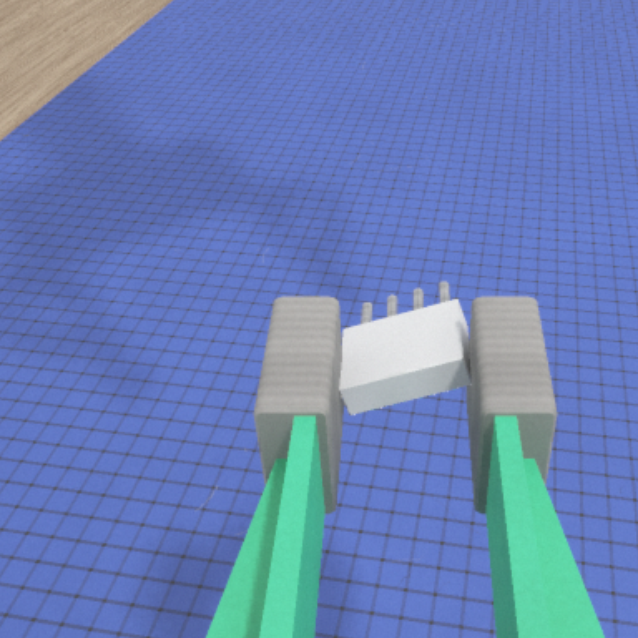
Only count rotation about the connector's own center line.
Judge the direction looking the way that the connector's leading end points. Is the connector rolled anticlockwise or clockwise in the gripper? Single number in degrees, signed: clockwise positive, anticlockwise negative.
-18
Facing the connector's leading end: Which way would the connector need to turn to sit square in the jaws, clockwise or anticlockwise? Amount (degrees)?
anticlockwise, 18 degrees
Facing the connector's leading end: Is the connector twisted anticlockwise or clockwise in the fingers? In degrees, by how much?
clockwise, 18 degrees
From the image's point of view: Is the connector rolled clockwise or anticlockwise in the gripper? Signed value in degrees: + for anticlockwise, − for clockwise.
18
